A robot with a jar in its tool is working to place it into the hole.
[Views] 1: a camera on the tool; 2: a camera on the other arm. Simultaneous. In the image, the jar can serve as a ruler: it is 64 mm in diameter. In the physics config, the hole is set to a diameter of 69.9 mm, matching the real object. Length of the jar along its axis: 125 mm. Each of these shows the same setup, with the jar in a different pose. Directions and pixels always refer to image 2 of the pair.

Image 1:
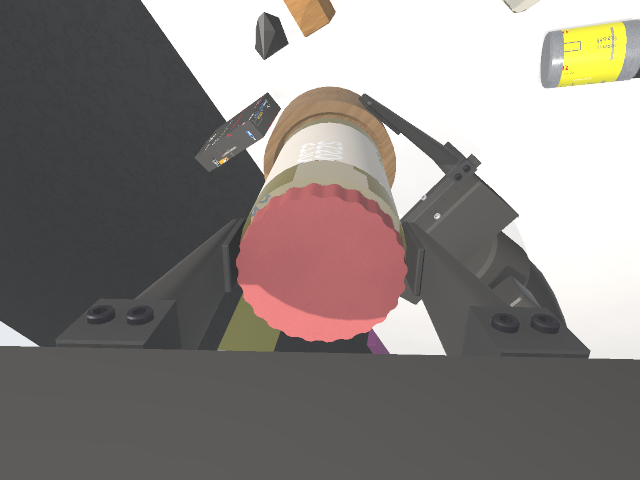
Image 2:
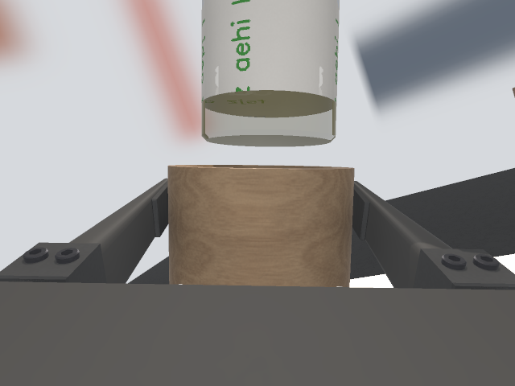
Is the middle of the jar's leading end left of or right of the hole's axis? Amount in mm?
Right, 3 mm
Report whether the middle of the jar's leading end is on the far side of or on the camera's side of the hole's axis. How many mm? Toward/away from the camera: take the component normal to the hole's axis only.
Far side, 3 mm
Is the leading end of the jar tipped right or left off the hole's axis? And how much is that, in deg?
0 degrees
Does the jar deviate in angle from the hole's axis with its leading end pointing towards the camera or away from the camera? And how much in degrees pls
Towards, 2 degrees
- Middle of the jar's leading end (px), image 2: (268, 142)
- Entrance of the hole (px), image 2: (260, 166)
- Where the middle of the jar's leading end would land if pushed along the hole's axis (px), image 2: (267, 166)
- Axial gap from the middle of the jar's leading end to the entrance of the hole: 12 mm

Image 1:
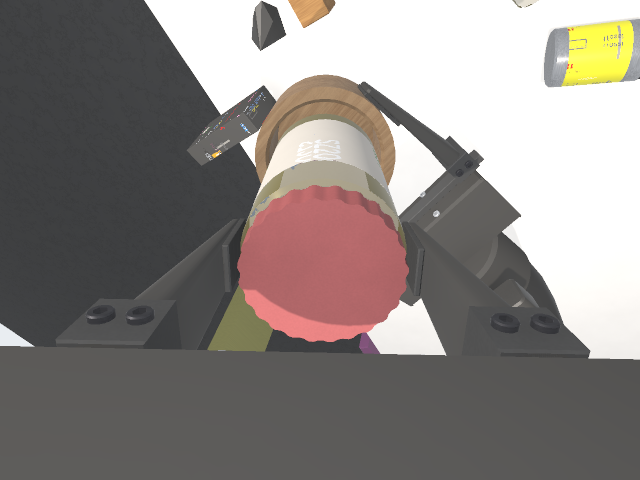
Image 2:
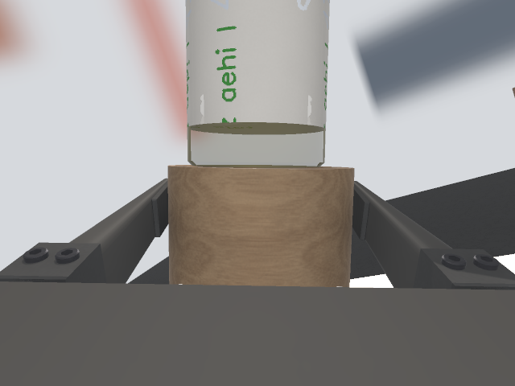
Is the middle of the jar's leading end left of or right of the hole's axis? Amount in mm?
Left, 2 mm
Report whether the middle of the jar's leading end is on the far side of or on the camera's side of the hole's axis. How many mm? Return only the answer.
Camera's side, 2 mm
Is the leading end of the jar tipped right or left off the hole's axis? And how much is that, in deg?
0 degrees
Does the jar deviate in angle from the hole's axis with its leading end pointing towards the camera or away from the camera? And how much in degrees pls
0 degrees
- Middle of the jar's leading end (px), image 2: (256, 165)
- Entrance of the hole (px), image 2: (260, 166)
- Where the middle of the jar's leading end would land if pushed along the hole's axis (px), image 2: (256, 166)
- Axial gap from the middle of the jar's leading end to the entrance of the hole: 0 mm
